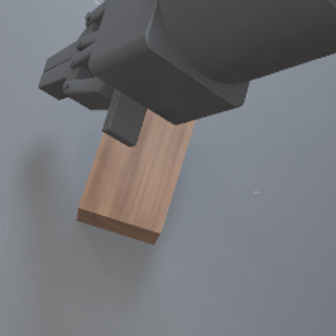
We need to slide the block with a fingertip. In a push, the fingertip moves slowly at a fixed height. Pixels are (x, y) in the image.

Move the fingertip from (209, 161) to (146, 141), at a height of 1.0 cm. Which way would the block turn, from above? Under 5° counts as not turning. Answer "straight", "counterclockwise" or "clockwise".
counterclockwise
